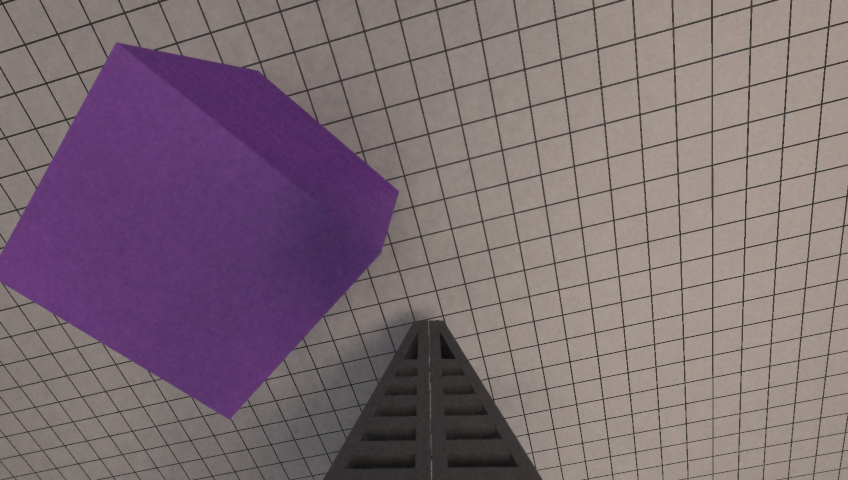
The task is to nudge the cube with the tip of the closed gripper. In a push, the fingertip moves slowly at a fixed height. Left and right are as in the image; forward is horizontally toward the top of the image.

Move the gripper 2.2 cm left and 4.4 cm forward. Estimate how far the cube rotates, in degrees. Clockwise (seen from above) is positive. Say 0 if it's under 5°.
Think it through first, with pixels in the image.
The push goes from (429, 336) to (355, 207).
In the image, it goes mostly up.
The center of mass is at (245, 222). Projected to the push's height, it's at (265, 209).
The push's line passes right of the center of mass.
Pushing up, right of the center of mass, turns it counterclockwise.
Answer: -19

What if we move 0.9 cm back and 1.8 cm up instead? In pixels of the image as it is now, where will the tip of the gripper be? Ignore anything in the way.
(429, 399)
